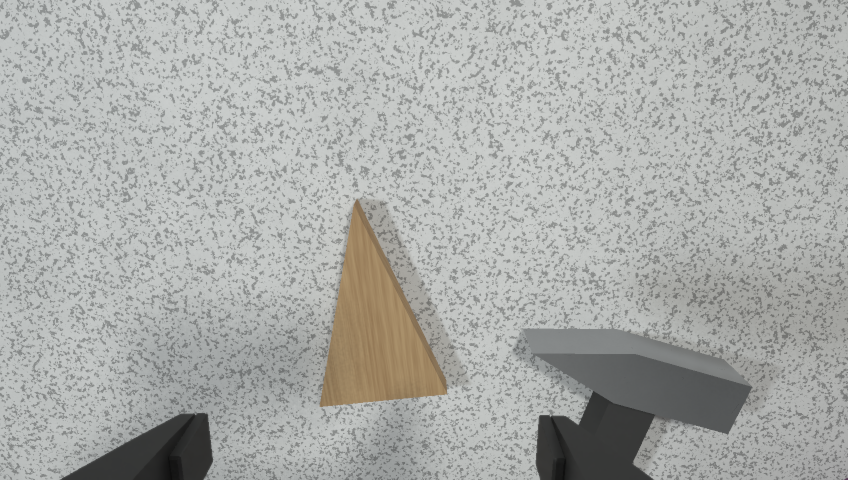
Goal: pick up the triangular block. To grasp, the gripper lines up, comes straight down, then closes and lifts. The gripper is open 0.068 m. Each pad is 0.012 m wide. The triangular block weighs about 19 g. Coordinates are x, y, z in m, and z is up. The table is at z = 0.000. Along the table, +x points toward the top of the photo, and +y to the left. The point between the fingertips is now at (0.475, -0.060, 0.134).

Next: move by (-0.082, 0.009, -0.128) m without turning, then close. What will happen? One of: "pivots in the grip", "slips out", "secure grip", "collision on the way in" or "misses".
misses
